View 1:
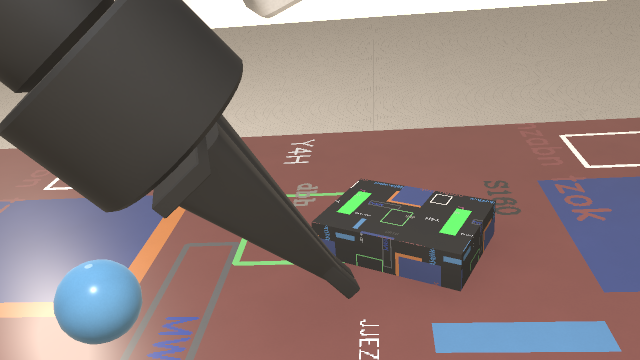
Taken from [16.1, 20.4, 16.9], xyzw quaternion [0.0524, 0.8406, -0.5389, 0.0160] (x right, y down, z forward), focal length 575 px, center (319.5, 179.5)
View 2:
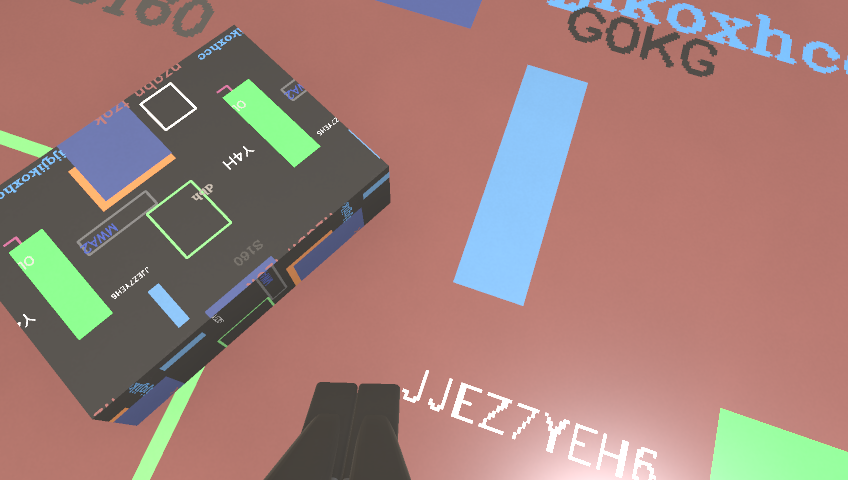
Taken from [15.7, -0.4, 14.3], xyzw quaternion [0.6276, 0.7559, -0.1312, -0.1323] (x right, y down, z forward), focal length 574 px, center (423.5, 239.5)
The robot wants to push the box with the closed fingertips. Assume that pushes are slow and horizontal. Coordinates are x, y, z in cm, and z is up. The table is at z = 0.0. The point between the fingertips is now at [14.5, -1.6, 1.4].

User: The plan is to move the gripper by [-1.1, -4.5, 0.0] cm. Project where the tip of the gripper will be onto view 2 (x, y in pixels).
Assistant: [171, 309]

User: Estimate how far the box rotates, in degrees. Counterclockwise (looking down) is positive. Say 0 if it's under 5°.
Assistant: -19
